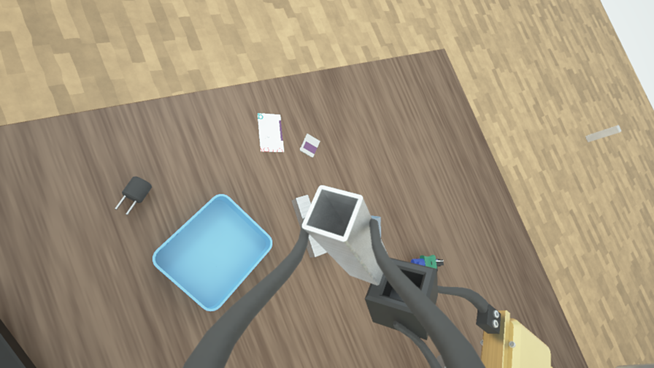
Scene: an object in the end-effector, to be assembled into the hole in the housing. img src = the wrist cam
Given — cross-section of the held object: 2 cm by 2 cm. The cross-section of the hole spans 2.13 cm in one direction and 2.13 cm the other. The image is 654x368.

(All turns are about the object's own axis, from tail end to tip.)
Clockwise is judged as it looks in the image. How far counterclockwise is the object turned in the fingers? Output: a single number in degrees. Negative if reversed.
-20
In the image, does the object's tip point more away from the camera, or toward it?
Away
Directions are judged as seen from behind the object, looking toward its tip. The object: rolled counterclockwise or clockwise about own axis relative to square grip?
Clockwise
